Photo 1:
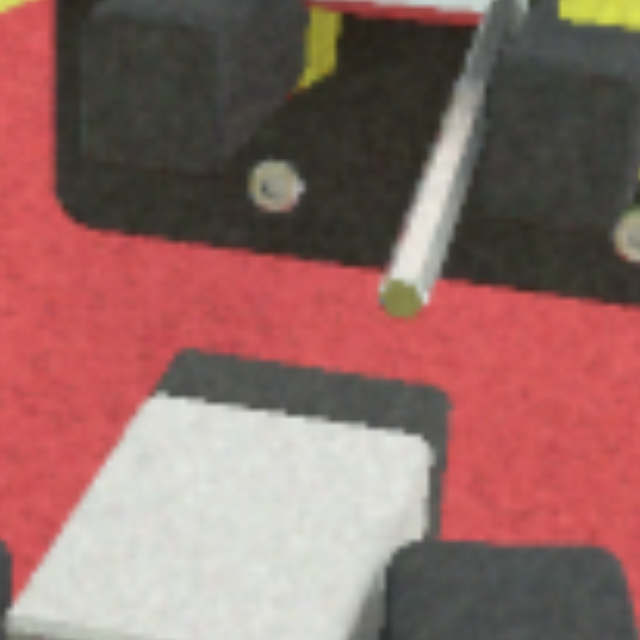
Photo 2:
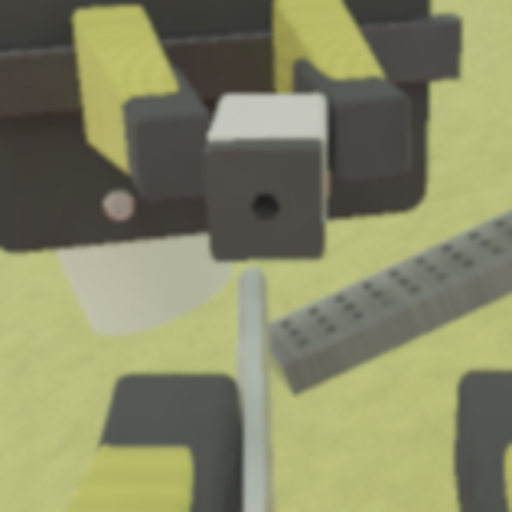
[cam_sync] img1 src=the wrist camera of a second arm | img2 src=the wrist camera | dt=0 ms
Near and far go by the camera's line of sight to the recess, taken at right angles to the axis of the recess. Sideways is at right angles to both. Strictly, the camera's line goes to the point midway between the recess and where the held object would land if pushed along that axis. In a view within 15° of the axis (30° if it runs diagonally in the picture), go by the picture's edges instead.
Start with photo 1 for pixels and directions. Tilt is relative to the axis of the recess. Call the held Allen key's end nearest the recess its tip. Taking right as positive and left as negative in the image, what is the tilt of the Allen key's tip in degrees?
3°
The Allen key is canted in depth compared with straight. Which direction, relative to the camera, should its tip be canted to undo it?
Away from the camera
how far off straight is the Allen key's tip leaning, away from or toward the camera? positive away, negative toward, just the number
-3°
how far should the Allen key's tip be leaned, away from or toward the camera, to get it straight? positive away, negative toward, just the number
+3°
